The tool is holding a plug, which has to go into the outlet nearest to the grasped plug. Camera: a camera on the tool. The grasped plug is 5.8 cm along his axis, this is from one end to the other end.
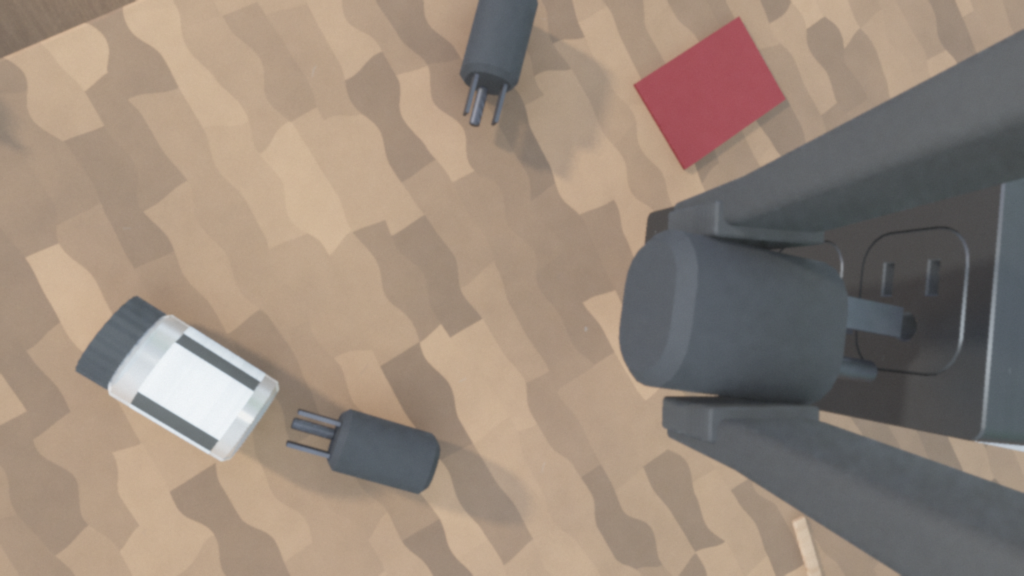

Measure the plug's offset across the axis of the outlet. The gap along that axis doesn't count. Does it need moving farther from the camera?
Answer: Yes.

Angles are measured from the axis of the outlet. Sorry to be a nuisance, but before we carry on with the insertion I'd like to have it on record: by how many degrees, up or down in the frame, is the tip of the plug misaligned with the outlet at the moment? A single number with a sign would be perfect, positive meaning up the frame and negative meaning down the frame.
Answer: -2°

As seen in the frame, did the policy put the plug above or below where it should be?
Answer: Below

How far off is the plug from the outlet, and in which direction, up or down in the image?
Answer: 10.7 mm down

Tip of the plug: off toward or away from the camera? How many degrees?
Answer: Away, 4°

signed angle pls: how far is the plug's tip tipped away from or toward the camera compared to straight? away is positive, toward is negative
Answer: +4°
